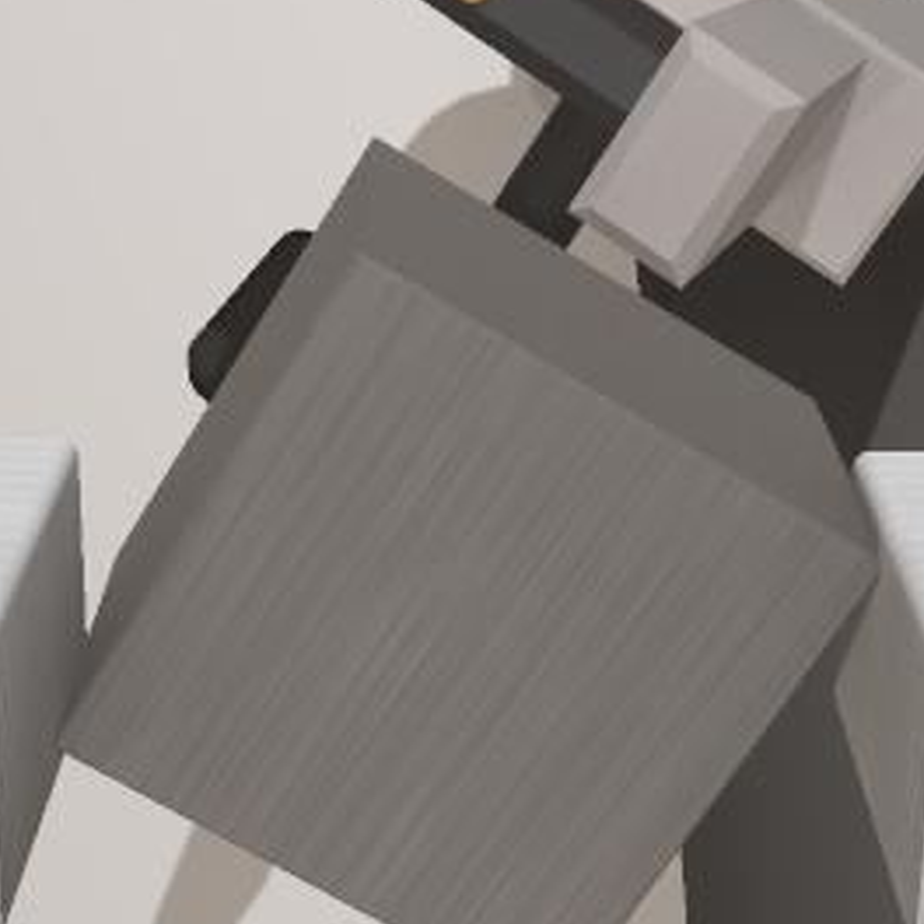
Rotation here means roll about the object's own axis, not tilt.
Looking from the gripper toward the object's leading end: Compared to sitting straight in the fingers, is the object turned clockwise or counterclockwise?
clockwise
